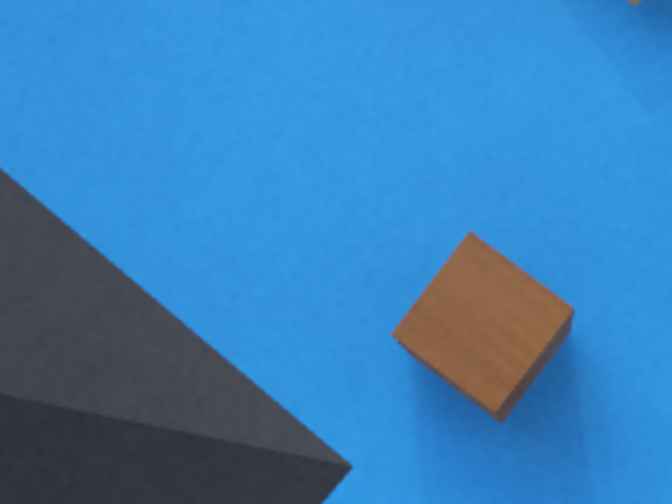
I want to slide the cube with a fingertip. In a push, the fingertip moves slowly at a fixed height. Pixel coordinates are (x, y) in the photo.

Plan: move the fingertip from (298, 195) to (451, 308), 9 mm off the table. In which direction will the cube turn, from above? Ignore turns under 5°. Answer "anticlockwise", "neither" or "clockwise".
neither
